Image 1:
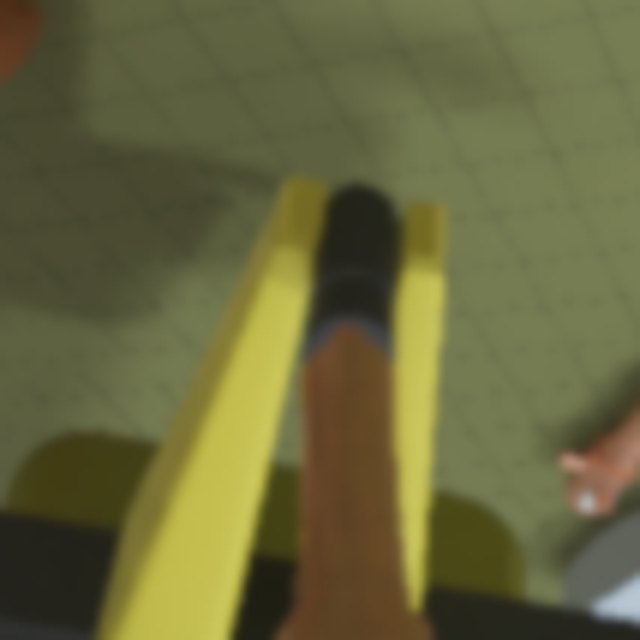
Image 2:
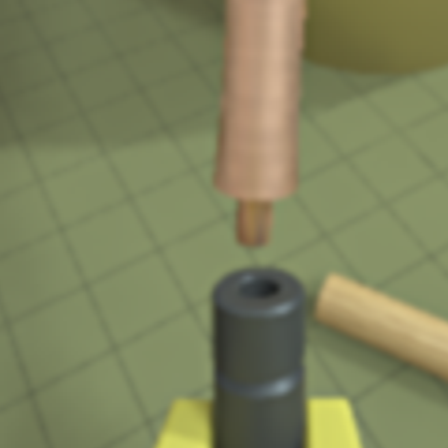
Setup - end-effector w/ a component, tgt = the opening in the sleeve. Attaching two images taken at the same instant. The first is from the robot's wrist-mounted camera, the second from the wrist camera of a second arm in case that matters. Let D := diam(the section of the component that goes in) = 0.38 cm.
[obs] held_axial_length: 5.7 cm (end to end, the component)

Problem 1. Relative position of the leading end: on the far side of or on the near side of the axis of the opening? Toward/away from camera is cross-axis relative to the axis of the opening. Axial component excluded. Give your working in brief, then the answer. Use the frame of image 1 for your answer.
Image 1: leading end at (348, 342), opening at (349, 357)
Image 2: leading end at (252, 240), opening at (258, 286)
Let g be the gap along the axis, d the offset away from image 1's camera, and s the offset to the right in image 1
s ≈ -0.2 mm
In image 1 it looks -1.4 mm out along the axis: 0.59 g + 0.81 d = -1.4
In image 2 it looks 4.5 mm out along the axis: 0.89 g - 0.46 d + 0.04 s = 4.5
Solving: g = 3.0 mm, d = -3.9 mm
=> near side

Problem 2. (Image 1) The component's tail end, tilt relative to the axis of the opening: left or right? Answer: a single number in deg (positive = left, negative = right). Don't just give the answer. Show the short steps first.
Leading end at (348, 342)
30 mm back along its center line: (353, 586)
If it were straight, that would be at (331, 588)
The difference has a component of 22.1 px right
At about 13.39 px/mm, that's 22.1 / 13.39 = 1.7 mm
Its tail end leans asin(1.7 / 30) = 3° that way, so its leading end points left
=> -3

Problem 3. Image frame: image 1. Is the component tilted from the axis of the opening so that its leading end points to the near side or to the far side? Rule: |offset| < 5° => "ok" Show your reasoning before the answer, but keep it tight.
If it were straight, the component would be seen about 35° from end-on
It's seen about 35° from end-on
Its tail end leans 35 - 35 = 0°
=> ok

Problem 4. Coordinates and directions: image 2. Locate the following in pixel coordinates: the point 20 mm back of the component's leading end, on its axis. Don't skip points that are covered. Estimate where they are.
(262, 51)

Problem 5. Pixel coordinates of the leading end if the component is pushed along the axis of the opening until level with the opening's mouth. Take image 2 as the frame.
(252, 268)

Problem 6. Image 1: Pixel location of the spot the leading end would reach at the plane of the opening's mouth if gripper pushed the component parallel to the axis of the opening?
(349, 323)
